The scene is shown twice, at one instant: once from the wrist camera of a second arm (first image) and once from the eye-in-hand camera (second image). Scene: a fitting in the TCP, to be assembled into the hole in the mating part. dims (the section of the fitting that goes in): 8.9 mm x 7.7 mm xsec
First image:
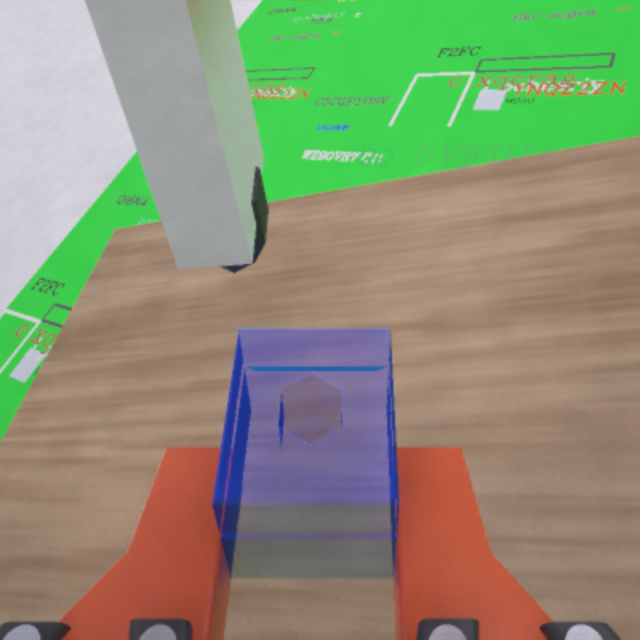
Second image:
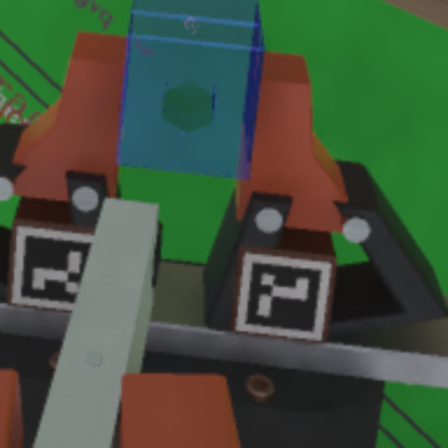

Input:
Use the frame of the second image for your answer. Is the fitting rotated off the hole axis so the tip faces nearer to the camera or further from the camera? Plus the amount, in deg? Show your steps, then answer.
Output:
If it were straight, the fitting would be seen about 34° from end-on
It's seen about 35° from end-on
Its rear end leans 35 - 34 = 1° further from the camera, so its tip points nearer to the camera
Final answer: 1° nearer

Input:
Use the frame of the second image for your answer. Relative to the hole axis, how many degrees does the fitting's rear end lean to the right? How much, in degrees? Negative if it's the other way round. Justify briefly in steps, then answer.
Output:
Tip at (136, 217)
30 mm back along its center line: (96, 391)
If it were straight, that would be at (119, 392)
The difference has a component of 22.6 px to the left
At about 9.61 px/mm, that's 22.6 / 9.61 = 2.4 mm
Its rear end leans asin(2.4 / 30) = 5° that way, so its tip points to the right
Final answer: -5

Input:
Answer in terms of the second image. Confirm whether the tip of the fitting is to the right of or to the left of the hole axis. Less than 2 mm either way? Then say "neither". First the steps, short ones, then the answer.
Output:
Tip at (136, 217), hole at (189, 108)
Gap along the axis ≈ 30.1 mm
Pushed straight in, it lands at (147, 105)
Its miss has a component of 41.5 px to the left
Scale that way ≈ 6.19 px/mm
Offset = 41.5 / 6.19 = 6.7 mm
Final answer: left

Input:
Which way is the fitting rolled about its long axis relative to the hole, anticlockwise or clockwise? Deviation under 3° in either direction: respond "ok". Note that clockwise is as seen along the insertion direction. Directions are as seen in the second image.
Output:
ok

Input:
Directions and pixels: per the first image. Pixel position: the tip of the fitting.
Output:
(236, 254)

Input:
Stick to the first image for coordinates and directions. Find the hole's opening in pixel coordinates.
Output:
(310, 405)

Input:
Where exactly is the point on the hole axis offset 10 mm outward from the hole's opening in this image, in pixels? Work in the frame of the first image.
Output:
(307, 361)

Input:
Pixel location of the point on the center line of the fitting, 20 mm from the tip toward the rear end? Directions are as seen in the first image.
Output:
(197, 106)

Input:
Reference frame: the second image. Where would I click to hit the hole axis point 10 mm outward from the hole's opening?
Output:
(188, 141)

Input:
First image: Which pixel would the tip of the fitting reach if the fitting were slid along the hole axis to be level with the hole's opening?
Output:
(258, 408)
